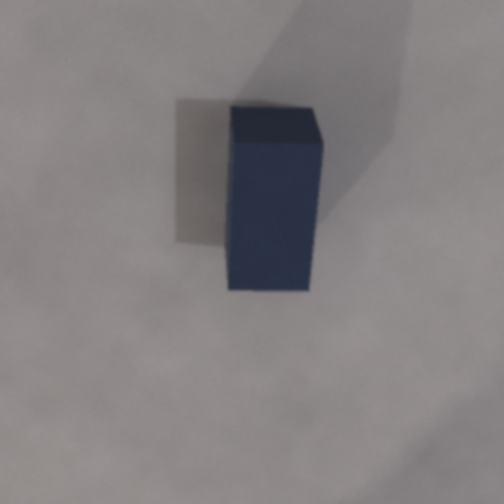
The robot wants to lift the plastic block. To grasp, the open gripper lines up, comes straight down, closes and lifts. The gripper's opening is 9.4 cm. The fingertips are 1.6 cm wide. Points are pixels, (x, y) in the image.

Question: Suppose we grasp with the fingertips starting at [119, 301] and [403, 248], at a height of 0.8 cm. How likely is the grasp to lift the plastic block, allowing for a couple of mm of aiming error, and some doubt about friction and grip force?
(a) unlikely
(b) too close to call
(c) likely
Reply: b
